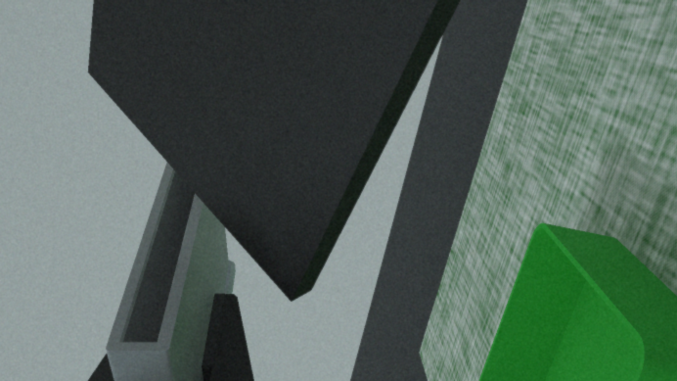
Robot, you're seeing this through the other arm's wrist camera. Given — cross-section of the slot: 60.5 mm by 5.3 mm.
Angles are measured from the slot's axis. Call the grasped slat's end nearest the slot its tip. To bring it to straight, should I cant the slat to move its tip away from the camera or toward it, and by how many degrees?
Tip toward the camera, 16°
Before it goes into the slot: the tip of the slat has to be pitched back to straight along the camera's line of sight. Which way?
Toward the lens
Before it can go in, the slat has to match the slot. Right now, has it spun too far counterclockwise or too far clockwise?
counterclockwise
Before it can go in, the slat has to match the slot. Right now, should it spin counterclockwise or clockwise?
clockwise
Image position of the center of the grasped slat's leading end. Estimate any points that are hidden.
(193, 175)
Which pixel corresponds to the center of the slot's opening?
(171, 227)
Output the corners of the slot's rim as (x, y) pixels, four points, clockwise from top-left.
(181, 148), (205, 148), (156, 340), (122, 340)
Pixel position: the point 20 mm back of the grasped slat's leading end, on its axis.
(215, 85)
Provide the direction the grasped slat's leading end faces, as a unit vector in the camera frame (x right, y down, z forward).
[-0.31, 0.59, 0.75]
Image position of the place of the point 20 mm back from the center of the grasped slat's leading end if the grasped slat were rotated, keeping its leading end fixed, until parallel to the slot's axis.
(178, 66)
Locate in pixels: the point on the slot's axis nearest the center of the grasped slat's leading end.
(162, 175)
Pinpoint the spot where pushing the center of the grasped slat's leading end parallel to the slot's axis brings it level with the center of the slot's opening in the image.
(199, 227)
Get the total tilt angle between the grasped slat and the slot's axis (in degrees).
22
